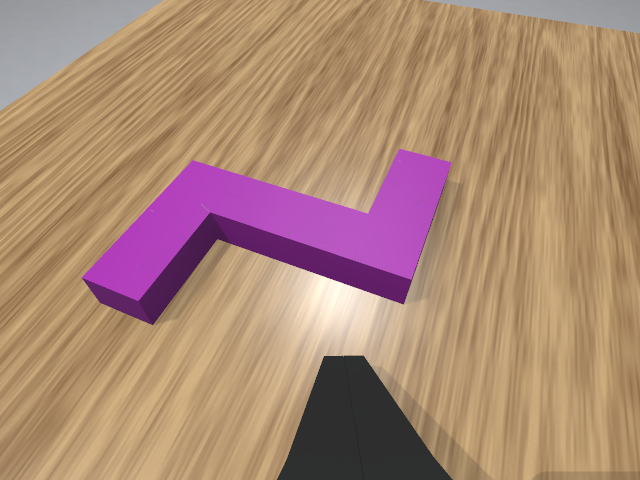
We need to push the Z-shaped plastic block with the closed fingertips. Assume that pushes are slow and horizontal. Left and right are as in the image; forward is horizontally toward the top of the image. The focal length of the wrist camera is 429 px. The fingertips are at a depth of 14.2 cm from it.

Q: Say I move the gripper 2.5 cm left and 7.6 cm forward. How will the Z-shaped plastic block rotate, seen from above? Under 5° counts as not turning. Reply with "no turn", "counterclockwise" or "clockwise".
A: counterclockwise
